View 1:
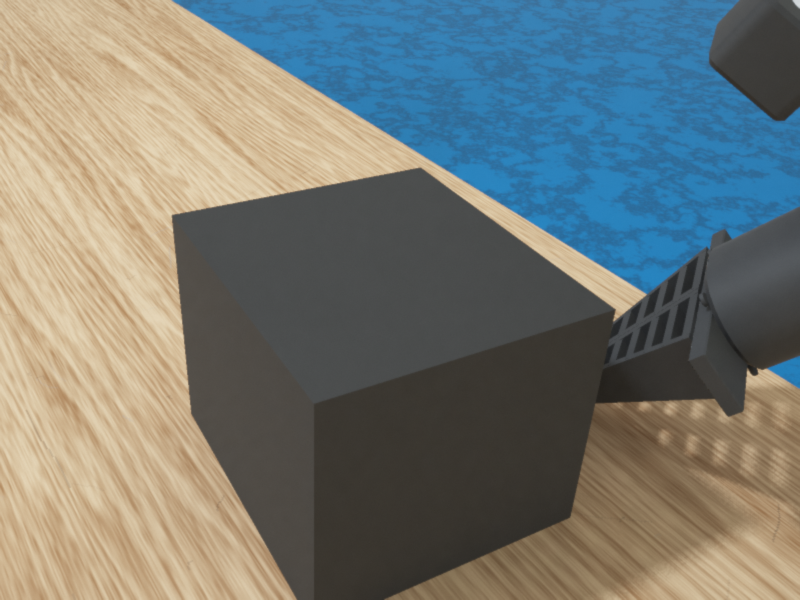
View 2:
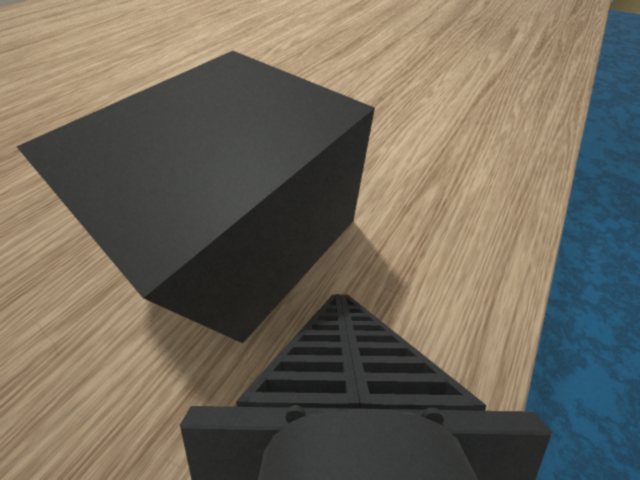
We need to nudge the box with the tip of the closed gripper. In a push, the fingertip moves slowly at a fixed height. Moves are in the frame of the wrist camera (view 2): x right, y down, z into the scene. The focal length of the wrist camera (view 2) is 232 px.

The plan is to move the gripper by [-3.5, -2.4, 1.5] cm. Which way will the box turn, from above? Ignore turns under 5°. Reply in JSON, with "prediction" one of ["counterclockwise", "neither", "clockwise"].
{"prediction": "neither"}
